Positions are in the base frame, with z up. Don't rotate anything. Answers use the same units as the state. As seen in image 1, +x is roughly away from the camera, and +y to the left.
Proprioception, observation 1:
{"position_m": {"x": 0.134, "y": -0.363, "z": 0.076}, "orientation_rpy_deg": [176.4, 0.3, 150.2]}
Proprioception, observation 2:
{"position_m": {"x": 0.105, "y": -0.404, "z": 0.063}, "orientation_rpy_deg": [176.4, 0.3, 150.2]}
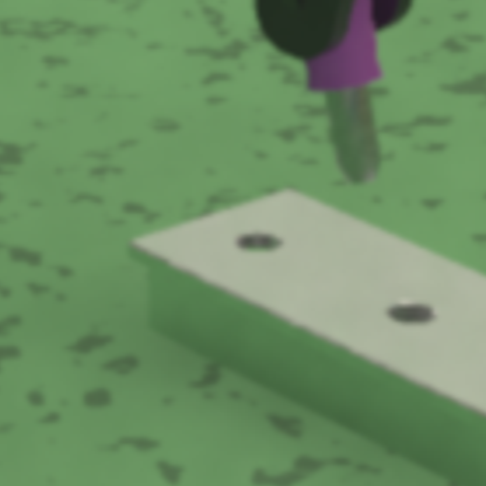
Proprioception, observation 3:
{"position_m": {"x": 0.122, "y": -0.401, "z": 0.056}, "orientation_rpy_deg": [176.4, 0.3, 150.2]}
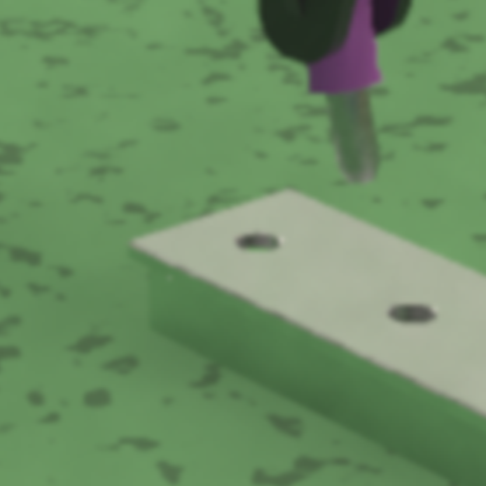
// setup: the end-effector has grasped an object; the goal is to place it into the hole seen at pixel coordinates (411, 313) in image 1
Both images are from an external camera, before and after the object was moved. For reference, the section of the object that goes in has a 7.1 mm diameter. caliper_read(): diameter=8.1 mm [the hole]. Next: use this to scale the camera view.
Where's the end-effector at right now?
{"x": 0.122, "y": -0.401, "z": 0.056}
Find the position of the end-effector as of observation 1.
{"x": 0.134, "y": -0.363, "z": 0.076}
